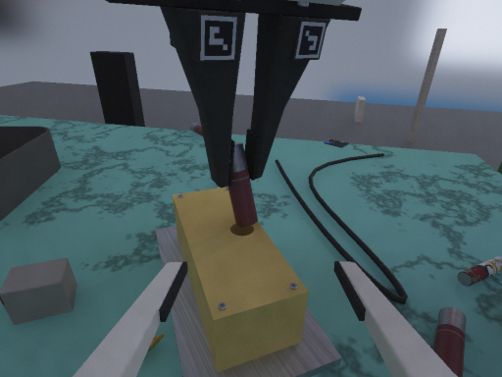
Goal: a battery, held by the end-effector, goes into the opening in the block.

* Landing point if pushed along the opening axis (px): (247, 226)
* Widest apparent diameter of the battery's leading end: 22 px
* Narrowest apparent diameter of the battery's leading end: 8 px
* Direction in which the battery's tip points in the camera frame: [0.18, 0.93, 0.31]
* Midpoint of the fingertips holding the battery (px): (237, 178)
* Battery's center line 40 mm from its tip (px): (234, 161)

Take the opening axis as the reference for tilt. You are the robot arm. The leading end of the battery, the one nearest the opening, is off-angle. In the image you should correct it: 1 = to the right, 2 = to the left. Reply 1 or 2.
2
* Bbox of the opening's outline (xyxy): [230, 222, 254, 235]
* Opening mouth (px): (242, 228)

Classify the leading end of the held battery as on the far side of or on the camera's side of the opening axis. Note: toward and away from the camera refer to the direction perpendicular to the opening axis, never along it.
Far side

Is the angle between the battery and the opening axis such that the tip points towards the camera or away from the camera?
Towards

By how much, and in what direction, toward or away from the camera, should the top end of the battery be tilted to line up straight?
11° toward the camera
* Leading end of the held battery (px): (247, 222)
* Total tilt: 16 degrees
